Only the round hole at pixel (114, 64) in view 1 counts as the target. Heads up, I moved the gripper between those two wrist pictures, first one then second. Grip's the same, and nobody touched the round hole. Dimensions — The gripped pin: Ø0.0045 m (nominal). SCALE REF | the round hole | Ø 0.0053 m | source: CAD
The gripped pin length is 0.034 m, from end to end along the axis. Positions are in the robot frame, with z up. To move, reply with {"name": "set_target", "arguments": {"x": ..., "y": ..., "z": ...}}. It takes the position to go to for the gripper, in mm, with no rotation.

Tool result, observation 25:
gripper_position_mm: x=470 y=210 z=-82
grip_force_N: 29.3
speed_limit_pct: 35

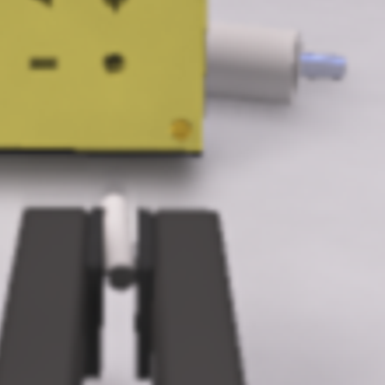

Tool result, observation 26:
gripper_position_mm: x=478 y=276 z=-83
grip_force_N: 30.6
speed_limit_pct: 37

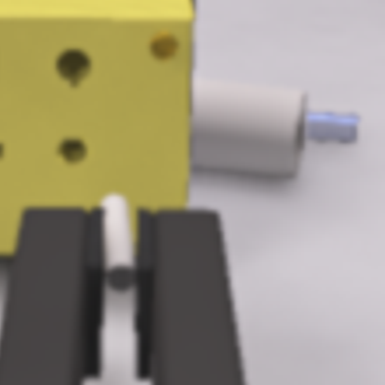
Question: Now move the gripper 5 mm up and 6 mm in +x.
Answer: {"name": "set_target", "arguments": {"x": 484, "y": 276, "z": -78}}

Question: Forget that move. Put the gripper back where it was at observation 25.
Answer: {"name": "set_target", "arguments": {"x": 470, "y": 210, "z": -82}}
